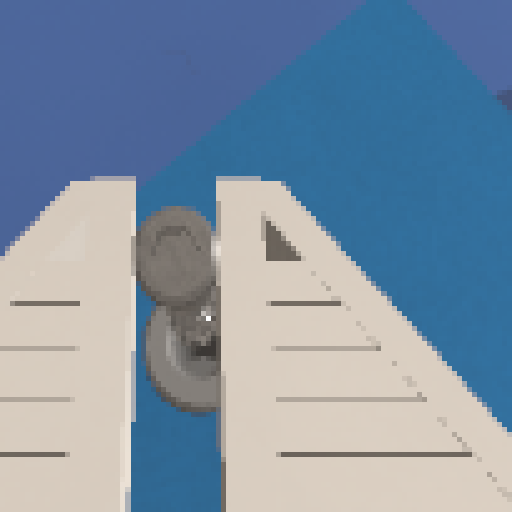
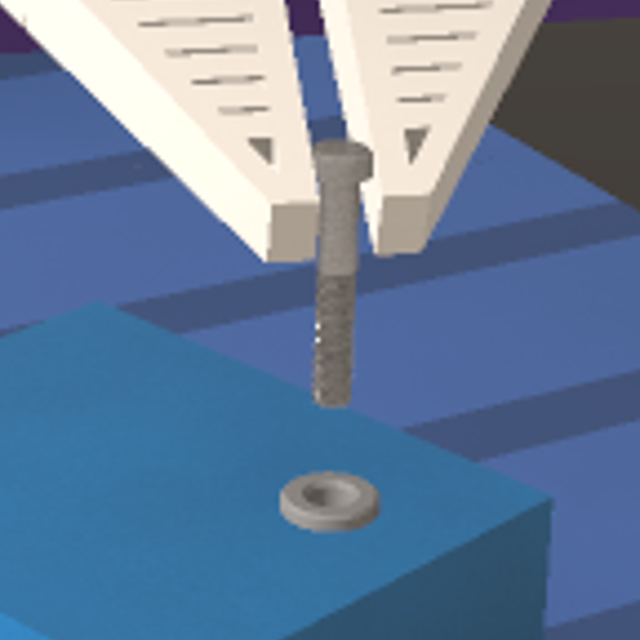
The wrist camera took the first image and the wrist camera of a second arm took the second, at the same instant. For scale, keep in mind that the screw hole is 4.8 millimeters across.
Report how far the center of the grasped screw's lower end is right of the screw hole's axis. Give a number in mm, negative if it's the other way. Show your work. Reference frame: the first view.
Lower end at (194, 321), screw hole at (198, 343)
Gap along the axis ≈ 10.1 mm
Pushed straight in, it lands at (198, 351)
Its miss has a component of 0.3 px right
Scale that way ≈ 11.21 px/mm
Offset = 0.3 / 11.21 = 0.0 mm
Answer: 0.0

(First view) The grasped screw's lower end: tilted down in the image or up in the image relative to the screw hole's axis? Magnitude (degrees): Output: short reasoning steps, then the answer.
Lower end at (194, 321)
20 mm back along its center line: (180, 271)
If it were straight, that would be at (186, 251)
The difference has a component of 19.8 px down in the image
At about 14.92 px/mm, that's 19.8 / 14.92 = 1.3 mm
Its rear end leans asin(1.3 / 20) = 4° that way, so its lower end points up in the image
Answer: up, 4°

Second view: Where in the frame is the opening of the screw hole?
(330, 493)

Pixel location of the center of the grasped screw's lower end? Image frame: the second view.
(331, 400)

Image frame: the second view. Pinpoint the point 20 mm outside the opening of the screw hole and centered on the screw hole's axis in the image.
(335, 311)

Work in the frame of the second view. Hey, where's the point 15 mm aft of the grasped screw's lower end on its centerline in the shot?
(337, 257)

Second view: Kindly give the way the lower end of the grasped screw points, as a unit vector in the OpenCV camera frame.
[-0.06, 0.91, 0.42]

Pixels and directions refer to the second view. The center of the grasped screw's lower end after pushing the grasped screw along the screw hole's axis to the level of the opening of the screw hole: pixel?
(329, 490)
